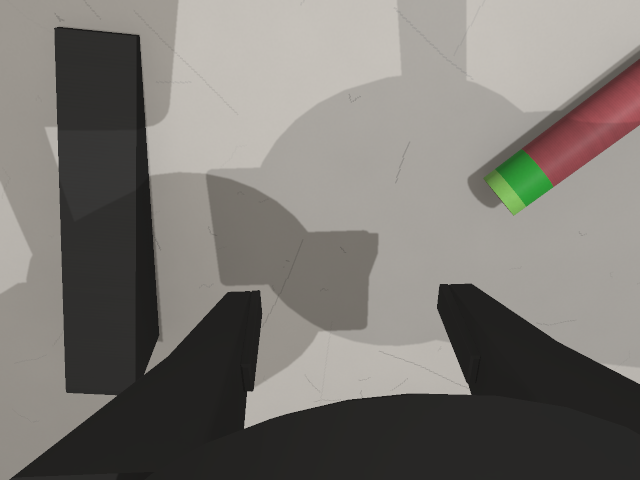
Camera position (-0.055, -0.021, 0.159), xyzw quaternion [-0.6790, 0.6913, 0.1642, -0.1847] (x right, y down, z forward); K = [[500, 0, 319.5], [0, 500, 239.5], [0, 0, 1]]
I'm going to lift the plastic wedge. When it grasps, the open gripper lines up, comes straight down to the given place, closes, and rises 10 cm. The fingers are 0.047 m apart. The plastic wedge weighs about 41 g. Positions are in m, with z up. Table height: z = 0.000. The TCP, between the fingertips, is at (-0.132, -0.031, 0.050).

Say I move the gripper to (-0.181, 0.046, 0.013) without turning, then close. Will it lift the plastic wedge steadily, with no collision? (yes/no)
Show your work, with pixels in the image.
Open fingertips: (67, 356) and (194, 351)
Their height above the table: 0.013 m
Way in: clear.
The fingers overlap it by 0.019 m from their tips.
Width at the pads: 0.022 m
Once gripped, the pads press on it head-on.
Weight: about 41 g
Center of mass: (110, 260), 0.039 m horizontally from the middle of where it's gripped
The pads can hold that.
Answer: yes

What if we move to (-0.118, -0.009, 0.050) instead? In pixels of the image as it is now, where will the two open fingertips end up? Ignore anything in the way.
(169, 259) and (356, 253)

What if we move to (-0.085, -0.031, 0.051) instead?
(246, 125) and (460, 119)
